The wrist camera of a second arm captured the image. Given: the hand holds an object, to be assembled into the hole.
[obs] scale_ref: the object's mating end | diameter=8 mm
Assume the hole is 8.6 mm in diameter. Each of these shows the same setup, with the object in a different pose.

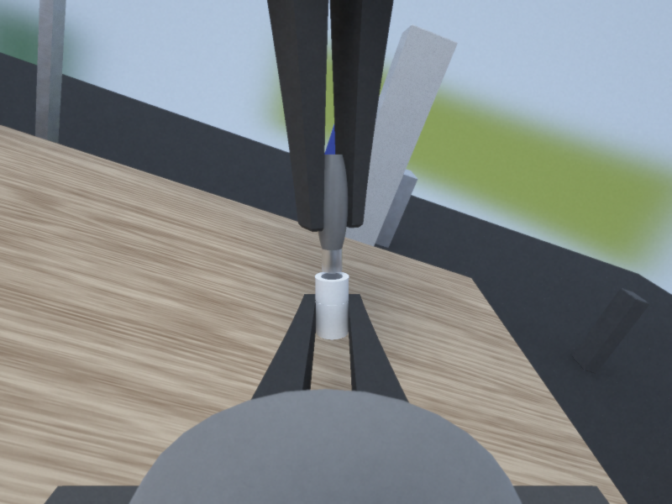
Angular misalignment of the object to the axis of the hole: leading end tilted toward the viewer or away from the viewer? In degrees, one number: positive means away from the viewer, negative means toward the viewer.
0
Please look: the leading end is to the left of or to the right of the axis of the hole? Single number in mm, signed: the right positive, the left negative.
0.0

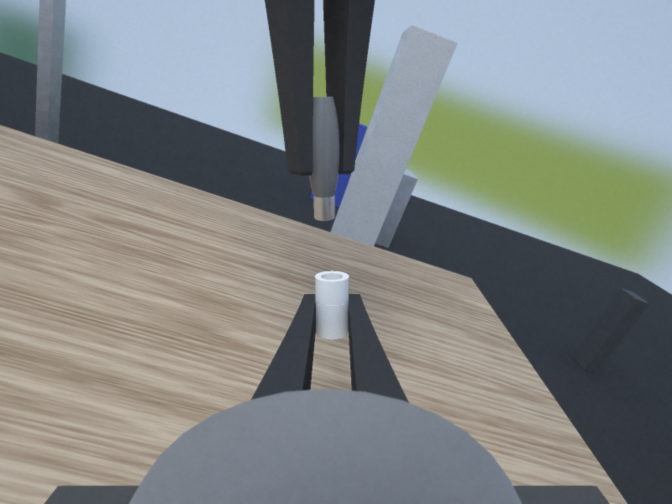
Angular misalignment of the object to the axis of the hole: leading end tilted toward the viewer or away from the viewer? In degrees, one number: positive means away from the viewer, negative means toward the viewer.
7
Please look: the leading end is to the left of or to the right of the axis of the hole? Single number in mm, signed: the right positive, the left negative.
-2.8

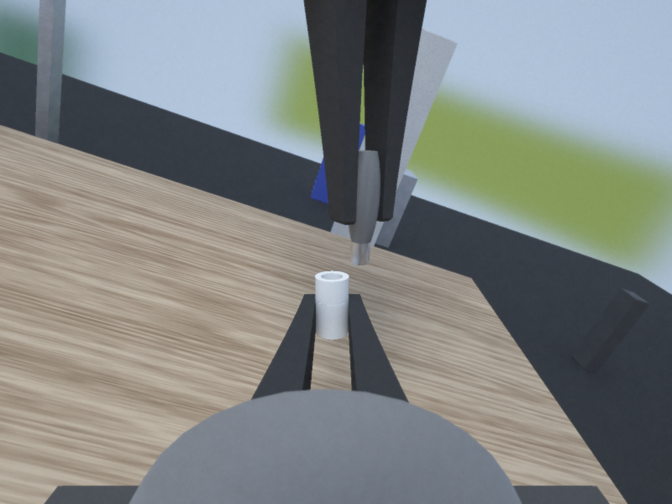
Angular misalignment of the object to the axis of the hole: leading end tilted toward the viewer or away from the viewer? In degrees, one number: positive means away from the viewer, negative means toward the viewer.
4
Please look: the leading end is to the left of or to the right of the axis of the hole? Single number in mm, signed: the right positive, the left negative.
10.8

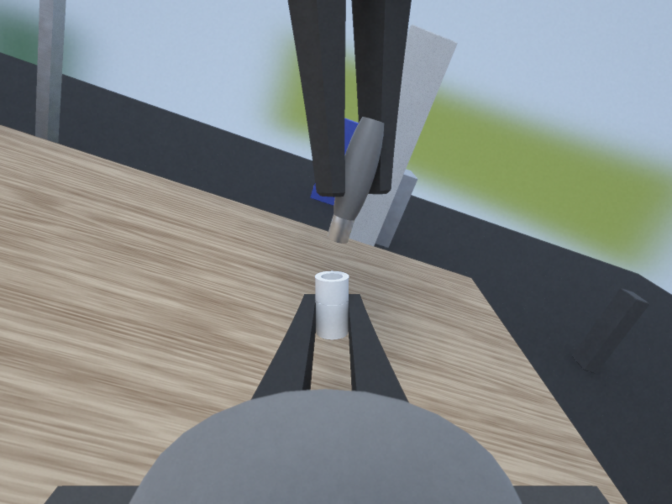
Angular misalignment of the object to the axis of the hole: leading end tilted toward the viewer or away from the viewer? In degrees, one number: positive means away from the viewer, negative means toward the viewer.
4
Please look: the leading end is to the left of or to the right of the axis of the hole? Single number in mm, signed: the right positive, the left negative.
2.1

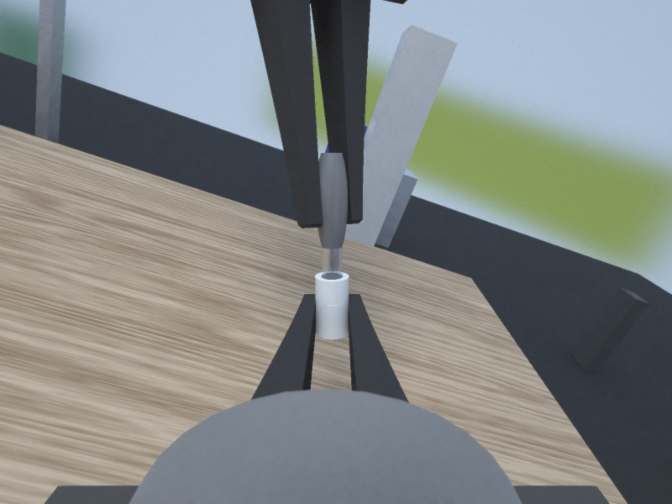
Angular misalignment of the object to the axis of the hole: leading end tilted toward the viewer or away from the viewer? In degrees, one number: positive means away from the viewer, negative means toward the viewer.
0
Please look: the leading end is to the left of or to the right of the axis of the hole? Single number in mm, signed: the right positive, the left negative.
0.1

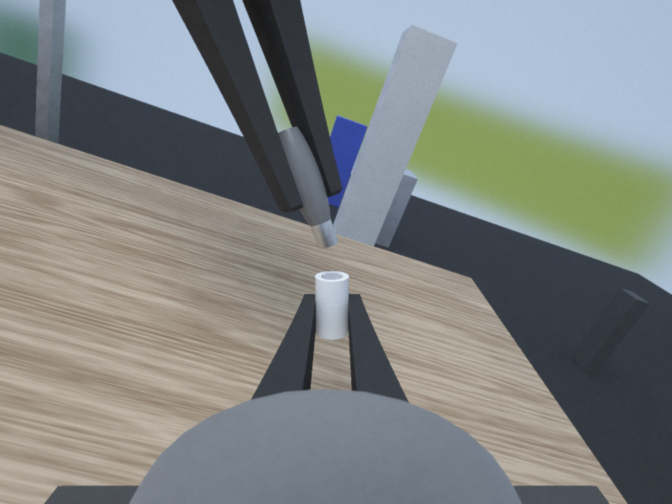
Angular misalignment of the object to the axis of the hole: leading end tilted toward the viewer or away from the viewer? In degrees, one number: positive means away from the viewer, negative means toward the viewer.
-2
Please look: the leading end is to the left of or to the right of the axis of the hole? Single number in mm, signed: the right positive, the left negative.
-1.3

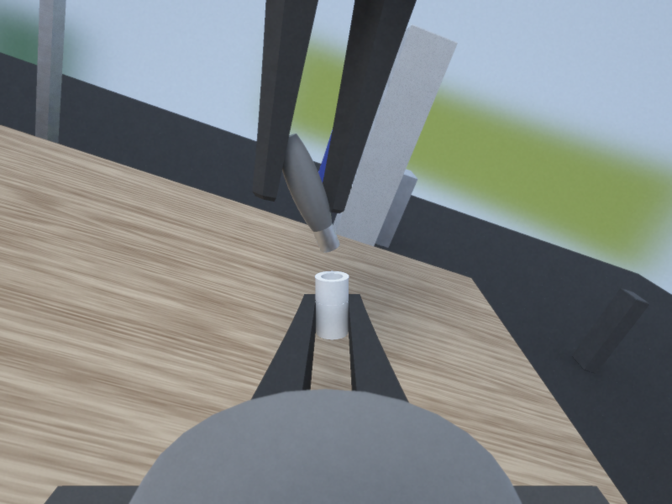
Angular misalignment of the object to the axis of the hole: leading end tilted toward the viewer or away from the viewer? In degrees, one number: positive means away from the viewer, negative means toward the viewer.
9
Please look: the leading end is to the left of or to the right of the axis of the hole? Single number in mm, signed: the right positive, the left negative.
-0.6

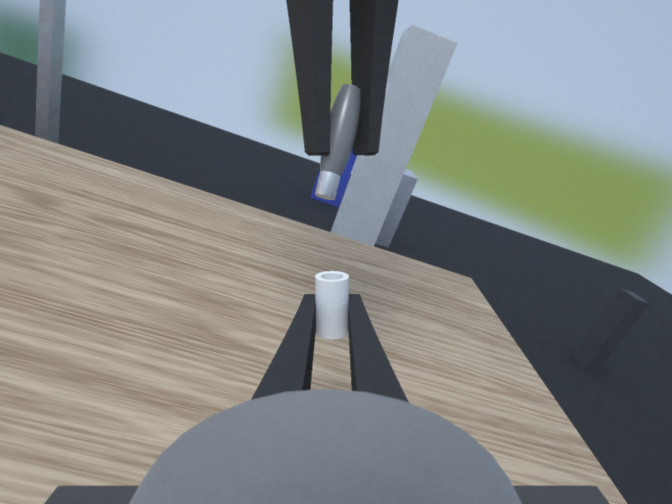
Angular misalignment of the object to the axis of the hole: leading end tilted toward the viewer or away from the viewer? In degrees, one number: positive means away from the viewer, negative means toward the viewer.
-17
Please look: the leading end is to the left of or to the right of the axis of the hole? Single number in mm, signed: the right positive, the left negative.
-2.7
